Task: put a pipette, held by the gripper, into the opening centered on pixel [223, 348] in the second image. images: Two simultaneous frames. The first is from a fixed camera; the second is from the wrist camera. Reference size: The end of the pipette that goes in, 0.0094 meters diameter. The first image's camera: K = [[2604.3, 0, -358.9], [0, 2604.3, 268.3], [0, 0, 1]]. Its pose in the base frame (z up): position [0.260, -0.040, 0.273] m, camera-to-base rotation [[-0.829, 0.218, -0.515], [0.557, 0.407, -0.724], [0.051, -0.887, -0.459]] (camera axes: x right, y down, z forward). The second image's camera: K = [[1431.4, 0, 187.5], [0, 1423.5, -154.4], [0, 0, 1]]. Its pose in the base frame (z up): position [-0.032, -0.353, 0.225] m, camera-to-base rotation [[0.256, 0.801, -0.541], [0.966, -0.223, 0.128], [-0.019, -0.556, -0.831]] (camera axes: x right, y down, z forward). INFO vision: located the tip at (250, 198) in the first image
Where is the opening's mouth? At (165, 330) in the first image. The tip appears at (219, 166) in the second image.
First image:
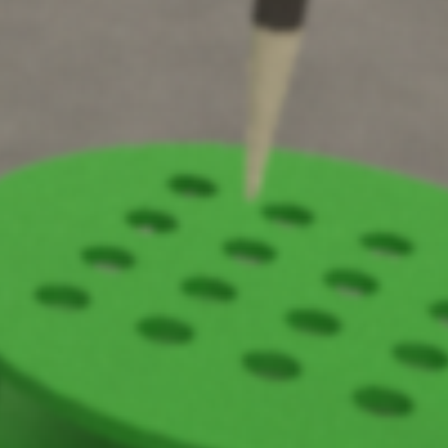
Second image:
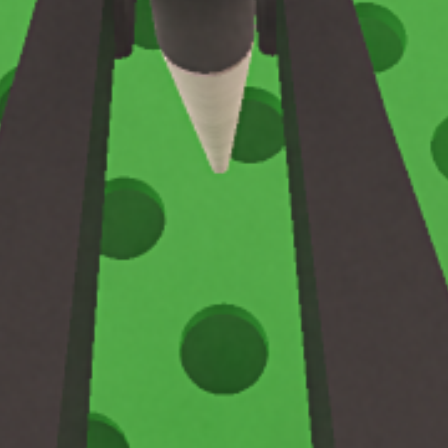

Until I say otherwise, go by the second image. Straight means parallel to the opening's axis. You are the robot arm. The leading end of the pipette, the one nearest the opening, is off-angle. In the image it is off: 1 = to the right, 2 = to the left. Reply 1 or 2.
1
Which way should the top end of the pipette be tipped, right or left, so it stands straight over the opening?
It should be tipped right.
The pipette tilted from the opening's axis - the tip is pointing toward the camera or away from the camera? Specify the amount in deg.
0 deg
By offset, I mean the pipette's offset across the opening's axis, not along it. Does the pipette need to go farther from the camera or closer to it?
Closer to the camera, by 14.0 mm.
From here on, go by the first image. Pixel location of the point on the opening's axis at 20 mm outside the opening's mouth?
(180, 237)
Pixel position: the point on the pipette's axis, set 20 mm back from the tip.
(265, 99)
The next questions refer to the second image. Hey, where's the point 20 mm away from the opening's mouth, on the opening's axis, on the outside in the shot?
(224, 303)
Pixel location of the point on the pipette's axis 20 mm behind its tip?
(212, 95)
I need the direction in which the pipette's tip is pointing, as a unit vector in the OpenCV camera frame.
[0.06, 0.56, 0.83]
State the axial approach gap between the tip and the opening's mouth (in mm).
26.4
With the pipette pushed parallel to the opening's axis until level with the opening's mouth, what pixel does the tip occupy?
(219, 239)
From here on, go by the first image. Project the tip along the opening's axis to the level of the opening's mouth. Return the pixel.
(228, 321)
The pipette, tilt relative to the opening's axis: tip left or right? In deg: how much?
1 deg right
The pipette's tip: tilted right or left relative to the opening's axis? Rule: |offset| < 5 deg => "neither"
neither
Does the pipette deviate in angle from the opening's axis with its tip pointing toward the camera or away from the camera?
Toward
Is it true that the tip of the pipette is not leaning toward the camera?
No
